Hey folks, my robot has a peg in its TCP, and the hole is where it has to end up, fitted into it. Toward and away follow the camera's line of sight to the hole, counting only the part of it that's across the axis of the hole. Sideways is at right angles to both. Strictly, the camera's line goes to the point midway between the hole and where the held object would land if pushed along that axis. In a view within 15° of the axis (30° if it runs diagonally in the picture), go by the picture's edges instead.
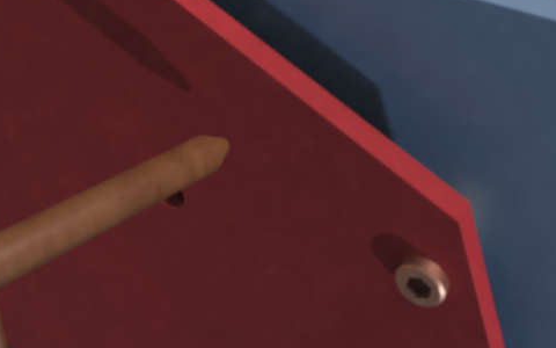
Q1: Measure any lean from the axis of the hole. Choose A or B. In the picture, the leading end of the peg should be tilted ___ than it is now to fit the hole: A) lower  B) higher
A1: B
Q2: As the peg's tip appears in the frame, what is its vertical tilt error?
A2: Tip tilted down
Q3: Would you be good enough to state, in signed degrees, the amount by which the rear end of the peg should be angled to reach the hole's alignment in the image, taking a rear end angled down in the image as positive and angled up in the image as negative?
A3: +13°
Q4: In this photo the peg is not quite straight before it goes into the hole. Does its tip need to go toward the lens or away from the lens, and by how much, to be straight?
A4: Away from the lens, 5°
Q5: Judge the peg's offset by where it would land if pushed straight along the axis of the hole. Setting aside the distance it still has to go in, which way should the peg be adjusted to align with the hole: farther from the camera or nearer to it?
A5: Farther
